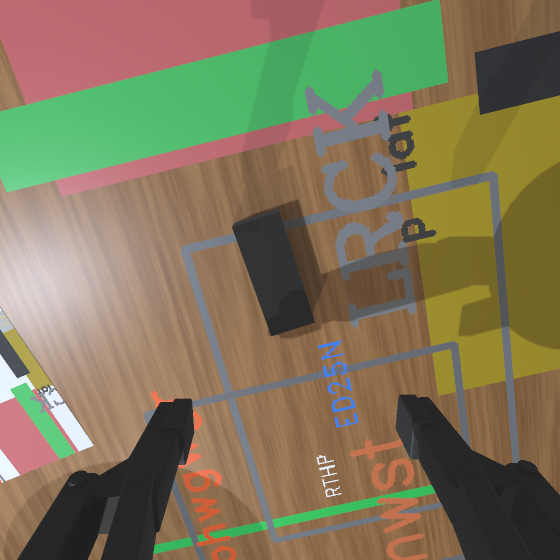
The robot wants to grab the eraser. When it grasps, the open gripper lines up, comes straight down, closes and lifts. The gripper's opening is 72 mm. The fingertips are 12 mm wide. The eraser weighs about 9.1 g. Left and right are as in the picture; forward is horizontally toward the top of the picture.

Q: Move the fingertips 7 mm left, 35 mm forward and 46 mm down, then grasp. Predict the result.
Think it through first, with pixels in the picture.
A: Open fingertips: (190, 283) and (355, 282)
Their height above the table: 5 mm
Way in: clear.
The fingers overlap it by 6 mm from their tips.
Width at the pads: 24 mm
Once gripped, the pads press on it head-on.
Weight: about 9.1 g
Center of mass: (274, 273), 5 mm horizontally from the middle of where it's gripped
The pads can hold that.
Answer: It's held firmly, and lifts cleanly.

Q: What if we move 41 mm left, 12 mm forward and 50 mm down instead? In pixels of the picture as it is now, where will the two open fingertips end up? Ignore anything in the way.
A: (119, 329) and (276, 327)

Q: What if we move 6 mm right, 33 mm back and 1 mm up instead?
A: (213, 494) and (405, 489)
